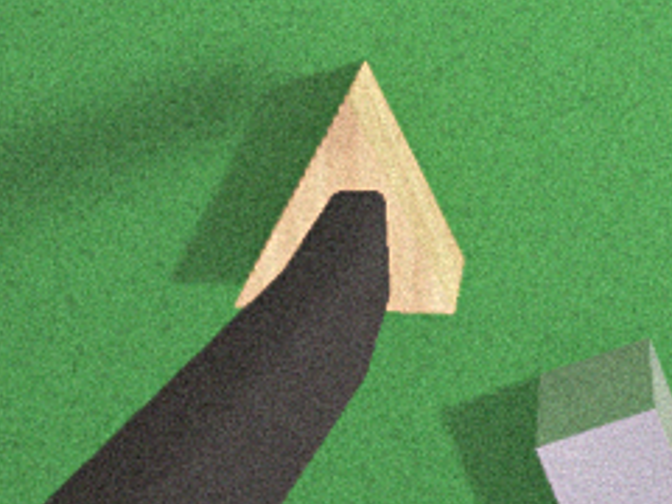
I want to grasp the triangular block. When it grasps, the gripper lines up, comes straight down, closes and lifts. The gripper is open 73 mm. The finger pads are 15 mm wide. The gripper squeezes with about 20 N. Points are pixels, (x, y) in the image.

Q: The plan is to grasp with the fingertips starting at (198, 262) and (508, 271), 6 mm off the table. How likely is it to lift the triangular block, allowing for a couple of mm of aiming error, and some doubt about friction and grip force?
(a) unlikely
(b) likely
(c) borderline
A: b
